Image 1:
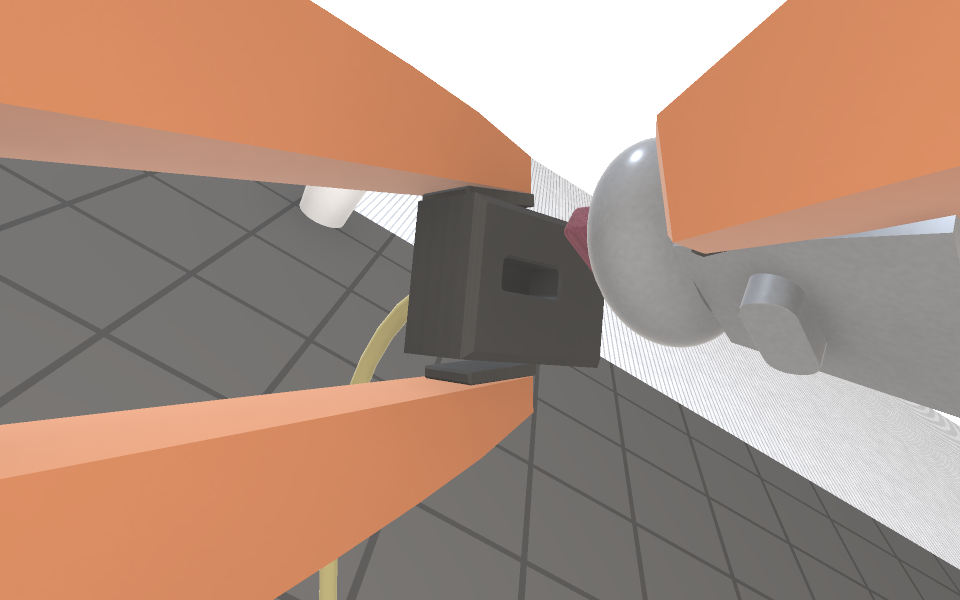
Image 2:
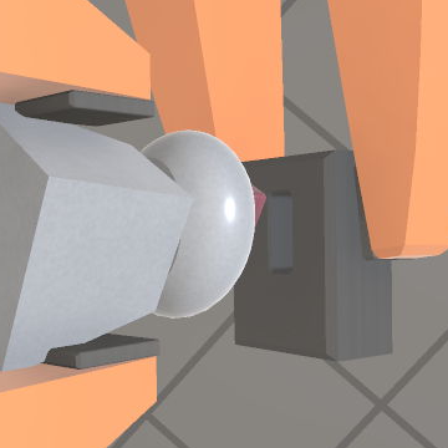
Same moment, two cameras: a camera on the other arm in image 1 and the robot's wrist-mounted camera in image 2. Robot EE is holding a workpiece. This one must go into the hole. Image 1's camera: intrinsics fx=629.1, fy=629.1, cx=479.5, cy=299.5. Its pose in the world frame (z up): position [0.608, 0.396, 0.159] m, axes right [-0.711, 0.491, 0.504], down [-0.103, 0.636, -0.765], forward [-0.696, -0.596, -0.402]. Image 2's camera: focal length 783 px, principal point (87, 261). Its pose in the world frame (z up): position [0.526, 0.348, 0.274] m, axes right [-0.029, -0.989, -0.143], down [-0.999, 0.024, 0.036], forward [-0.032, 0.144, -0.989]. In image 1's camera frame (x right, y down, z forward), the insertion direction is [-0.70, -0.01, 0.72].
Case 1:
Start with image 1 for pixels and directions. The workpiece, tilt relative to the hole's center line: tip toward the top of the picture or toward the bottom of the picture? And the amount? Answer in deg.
0 degrees
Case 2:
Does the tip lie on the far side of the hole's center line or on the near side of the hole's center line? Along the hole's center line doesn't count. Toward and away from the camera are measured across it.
Near side
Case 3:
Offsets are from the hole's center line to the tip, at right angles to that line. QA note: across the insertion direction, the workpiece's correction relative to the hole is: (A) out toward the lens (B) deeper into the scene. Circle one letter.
B
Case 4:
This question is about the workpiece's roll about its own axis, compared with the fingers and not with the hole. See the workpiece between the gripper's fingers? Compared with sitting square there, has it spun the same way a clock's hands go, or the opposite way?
It has spun the same way as a clock's hands, by 31°.
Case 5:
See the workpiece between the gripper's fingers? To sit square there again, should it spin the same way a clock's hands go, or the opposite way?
It should spin the opposite way to a clock's hands, by 31°.
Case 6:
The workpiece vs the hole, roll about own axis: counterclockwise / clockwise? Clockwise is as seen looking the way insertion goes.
Clockwise
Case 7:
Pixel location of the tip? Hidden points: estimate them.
(590, 249)
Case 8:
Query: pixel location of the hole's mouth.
(533, 279)
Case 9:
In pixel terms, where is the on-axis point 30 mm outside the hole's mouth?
(696, 277)
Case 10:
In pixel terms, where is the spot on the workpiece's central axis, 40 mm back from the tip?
(883, 233)
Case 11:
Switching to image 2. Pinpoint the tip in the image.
(244, 224)
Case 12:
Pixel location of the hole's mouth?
(279, 232)
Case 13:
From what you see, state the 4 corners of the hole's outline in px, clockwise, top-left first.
(268, 193), (290, 192), (291, 272), (269, 271)
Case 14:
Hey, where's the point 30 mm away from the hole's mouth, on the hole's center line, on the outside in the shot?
(149, 236)
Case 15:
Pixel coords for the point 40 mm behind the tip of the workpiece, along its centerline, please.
(41, 228)
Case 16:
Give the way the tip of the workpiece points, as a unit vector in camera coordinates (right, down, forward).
[0.86, -0.04, 0.51]
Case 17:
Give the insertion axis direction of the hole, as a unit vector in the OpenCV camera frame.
[0.86, -0.04, 0.51]
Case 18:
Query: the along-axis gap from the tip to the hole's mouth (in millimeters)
12.7 mm
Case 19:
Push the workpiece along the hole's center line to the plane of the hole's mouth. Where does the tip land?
(297, 223)
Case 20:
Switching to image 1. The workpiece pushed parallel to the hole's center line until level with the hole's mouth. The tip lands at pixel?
(529, 252)
